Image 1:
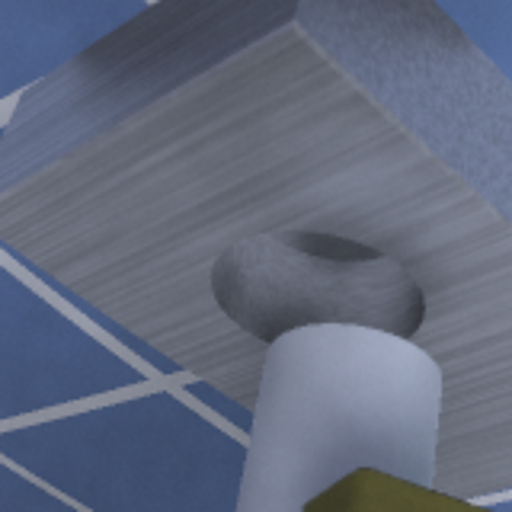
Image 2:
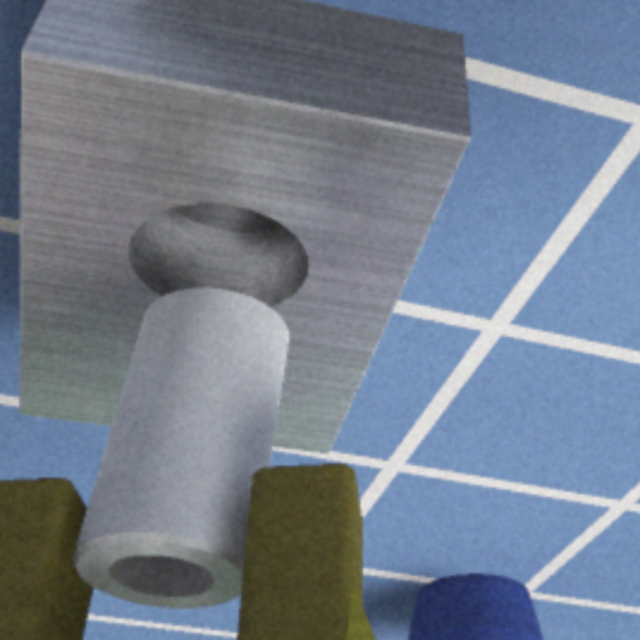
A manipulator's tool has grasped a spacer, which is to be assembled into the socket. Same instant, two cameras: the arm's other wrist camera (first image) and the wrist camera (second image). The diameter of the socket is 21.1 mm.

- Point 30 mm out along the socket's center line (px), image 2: [168, 529]
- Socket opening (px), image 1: [316, 299]
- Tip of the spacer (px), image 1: [354, 371]
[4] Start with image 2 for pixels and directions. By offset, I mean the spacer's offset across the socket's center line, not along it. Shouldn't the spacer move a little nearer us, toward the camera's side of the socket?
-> Yes
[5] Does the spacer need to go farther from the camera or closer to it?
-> Closer to the camera, by 5 mm.
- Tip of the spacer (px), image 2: [216, 331]
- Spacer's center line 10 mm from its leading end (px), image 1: [340, 464]
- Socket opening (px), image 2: [219, 261]
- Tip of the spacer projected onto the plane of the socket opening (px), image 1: [361, 320]
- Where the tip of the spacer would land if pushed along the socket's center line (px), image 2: [224, 288]
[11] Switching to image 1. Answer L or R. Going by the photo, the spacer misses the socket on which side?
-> R
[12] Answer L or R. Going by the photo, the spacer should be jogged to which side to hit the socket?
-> L
